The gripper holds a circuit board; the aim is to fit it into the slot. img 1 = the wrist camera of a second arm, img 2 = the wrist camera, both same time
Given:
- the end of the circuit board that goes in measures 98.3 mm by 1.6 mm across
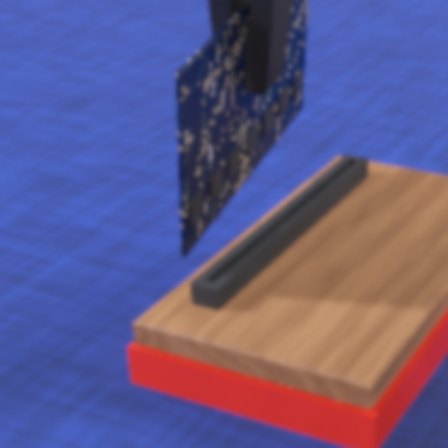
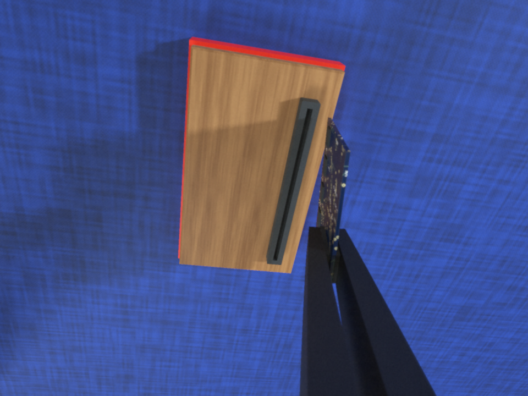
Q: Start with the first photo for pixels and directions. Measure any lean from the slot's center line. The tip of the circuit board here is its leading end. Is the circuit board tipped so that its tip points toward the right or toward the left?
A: Its tip points toward the left.

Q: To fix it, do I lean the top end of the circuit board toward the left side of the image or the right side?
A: Left side

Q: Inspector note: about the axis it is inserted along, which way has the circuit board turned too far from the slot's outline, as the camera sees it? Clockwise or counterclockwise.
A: counterclockwise

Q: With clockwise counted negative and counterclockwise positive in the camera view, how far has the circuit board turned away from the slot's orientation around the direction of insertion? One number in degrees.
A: +7°

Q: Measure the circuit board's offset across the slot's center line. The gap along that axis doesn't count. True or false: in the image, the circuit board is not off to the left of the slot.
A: False

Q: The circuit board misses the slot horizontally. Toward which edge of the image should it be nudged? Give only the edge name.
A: right

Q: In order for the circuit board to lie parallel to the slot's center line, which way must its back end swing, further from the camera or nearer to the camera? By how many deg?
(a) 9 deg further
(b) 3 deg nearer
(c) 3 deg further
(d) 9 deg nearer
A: a

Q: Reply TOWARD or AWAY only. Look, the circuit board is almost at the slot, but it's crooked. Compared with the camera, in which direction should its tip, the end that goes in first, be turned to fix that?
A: TOWARD

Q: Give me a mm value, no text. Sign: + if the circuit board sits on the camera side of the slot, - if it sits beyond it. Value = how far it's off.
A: -8
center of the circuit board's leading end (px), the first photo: (248, 175)
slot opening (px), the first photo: (289, 213)
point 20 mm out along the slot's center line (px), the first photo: (287, 157)
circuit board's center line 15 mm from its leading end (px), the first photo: (249, 135)
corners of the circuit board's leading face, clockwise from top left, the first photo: (296, 111), (300, 112), (189, 253), (184, 251)
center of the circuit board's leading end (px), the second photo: (319, 207)
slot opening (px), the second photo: (290, 194)
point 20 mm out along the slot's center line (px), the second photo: (295, 213)
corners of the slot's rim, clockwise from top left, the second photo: (306, 111), (312, 111), (277, 259), (273, 258)
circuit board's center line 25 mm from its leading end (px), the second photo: (323, 229)
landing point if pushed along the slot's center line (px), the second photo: (315, 197)
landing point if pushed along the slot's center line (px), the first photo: (250, 205)

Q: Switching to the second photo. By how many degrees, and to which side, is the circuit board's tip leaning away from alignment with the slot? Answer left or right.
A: 5 degrees, right

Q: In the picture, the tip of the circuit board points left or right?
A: right

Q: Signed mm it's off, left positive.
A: -13 mm

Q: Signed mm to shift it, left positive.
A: 13 mm
